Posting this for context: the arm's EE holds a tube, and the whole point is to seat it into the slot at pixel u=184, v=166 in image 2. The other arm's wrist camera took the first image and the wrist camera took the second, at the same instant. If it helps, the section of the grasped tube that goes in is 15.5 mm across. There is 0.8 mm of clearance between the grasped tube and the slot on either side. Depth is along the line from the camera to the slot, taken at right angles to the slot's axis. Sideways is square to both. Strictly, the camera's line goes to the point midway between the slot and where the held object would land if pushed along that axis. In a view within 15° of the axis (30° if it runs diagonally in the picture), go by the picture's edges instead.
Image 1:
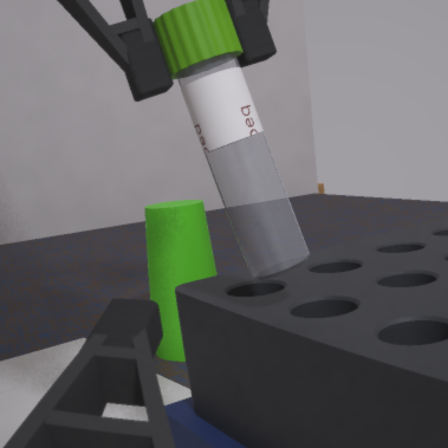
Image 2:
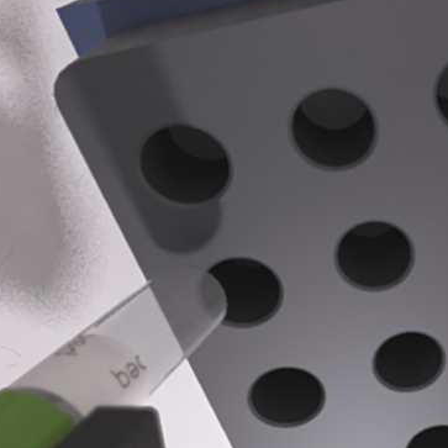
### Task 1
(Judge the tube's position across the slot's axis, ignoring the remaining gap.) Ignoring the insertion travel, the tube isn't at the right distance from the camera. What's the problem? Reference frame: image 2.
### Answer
It's too far from the camera.
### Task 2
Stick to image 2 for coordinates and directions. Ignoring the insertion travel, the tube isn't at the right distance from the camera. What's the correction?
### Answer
Bring it closer to the camera.
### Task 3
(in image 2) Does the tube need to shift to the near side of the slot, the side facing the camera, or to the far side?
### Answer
near
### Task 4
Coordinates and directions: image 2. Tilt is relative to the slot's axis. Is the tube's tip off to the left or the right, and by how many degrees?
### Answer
The right, 15°
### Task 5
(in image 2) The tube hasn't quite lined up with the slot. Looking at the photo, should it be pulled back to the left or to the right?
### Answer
It should be pulled back to the left.
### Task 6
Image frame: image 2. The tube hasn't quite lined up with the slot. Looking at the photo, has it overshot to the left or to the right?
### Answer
It has overshot to the right.
